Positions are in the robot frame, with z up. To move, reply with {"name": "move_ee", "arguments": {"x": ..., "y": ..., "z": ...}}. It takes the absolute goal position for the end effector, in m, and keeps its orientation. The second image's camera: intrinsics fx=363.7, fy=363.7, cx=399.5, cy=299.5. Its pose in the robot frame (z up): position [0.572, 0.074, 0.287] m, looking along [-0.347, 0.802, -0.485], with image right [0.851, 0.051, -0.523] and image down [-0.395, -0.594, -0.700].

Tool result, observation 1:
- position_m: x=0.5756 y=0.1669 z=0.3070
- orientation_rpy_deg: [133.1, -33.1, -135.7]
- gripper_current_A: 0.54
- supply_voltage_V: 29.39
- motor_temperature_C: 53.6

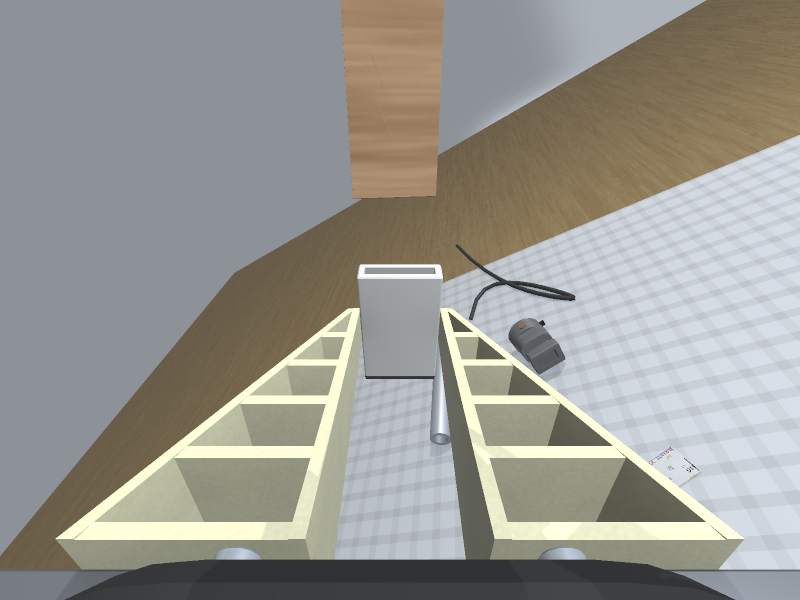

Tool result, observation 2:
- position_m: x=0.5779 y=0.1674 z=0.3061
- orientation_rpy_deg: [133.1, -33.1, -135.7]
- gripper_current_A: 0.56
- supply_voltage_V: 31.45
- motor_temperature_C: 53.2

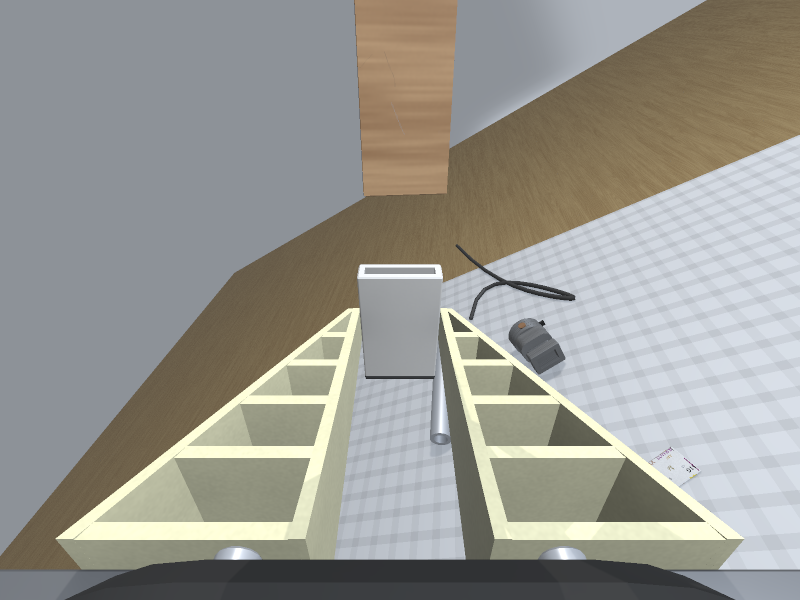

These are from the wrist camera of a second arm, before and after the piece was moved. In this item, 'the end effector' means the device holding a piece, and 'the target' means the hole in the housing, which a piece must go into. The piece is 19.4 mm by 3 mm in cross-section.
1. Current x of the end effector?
0.5779

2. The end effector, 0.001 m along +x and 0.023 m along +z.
{"name": "move_ee", "arguments": {"x": 0.5789, "y": 0.1674, "z": 0.3291}}

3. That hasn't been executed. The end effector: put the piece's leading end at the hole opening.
{"name": "move_ee", "arguments": {"x": 0.5647, "y": 0.1704, "z": 0.2872}}
